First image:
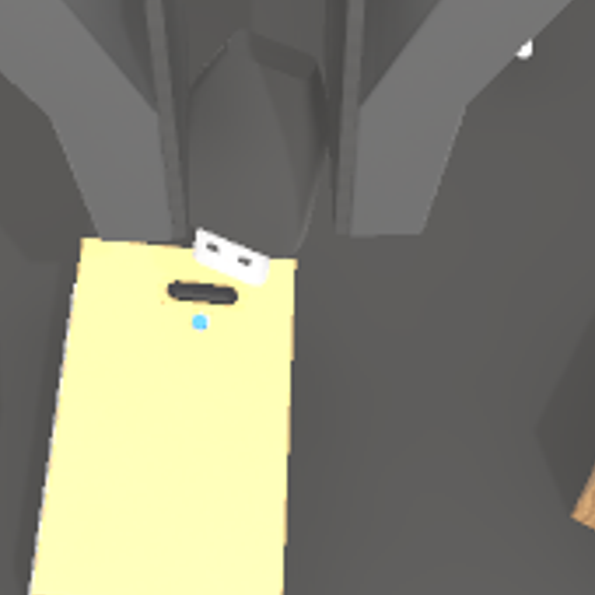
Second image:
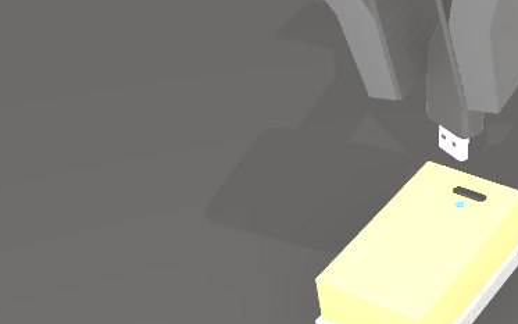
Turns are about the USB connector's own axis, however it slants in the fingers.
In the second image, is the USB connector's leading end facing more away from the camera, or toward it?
away

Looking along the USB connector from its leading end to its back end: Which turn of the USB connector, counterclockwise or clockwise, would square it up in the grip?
clockwise

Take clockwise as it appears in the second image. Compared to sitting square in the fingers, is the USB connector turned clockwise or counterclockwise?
clockwise
